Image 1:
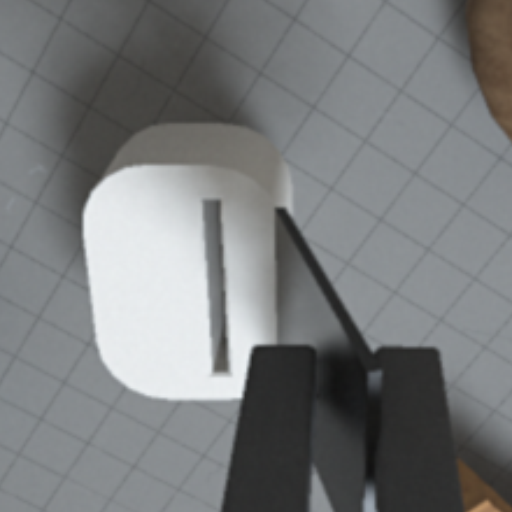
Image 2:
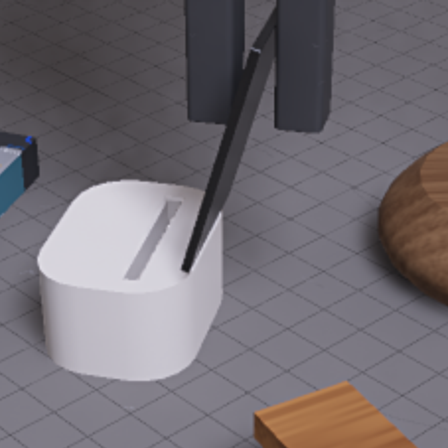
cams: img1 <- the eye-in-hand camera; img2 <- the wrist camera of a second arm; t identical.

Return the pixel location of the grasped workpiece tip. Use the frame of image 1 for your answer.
(281, 295)
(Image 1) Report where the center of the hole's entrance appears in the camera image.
(215, 291)
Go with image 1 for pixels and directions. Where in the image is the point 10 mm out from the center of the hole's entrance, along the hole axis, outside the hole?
(208, 318)
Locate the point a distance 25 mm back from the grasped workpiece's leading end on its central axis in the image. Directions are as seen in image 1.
(316, 368)
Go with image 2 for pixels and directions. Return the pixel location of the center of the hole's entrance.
(152, 236)
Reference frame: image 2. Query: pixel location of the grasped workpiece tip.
(205, 232)
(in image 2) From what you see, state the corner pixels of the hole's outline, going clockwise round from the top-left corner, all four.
(167, 197), (181, 199), (136, 279), (121, 277)
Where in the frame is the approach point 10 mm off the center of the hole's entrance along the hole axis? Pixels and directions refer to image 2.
(150, 197)
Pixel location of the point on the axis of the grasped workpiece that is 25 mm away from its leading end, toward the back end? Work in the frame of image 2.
(236, 136)
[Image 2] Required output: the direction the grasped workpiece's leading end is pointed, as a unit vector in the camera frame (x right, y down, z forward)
[-0.23, 0.69, 0.68]
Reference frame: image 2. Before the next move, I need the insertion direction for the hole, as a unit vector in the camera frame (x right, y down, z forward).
[0.05, 0.77, 0.63]
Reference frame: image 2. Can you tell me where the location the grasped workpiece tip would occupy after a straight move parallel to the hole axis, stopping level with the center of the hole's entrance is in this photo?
(205, 241)
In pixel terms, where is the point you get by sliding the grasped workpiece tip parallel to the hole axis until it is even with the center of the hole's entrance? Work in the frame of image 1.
(282, 289)
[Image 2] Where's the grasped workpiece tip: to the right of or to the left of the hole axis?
Right
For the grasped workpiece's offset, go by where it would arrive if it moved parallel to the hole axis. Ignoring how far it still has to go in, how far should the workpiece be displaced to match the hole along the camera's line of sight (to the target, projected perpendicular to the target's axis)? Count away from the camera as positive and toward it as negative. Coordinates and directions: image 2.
+2.9 mm
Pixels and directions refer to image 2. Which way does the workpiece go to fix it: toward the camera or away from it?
Away from the camera, 2.9 mm.
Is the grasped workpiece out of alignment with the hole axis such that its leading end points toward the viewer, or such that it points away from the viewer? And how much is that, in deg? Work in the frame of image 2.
Away, 5.0 degrees
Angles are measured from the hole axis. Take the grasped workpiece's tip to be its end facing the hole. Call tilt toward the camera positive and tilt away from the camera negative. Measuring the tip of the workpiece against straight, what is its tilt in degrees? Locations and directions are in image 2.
-5.0°
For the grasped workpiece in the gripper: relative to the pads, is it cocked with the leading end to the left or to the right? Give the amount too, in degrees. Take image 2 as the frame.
Left, 16.5 degrees
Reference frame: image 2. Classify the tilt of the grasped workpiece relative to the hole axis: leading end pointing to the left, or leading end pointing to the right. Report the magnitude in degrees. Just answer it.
Left, 15.8 degrees
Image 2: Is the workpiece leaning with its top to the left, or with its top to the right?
Top to the right
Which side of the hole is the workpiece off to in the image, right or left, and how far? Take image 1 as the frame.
Right, 11.7 mm
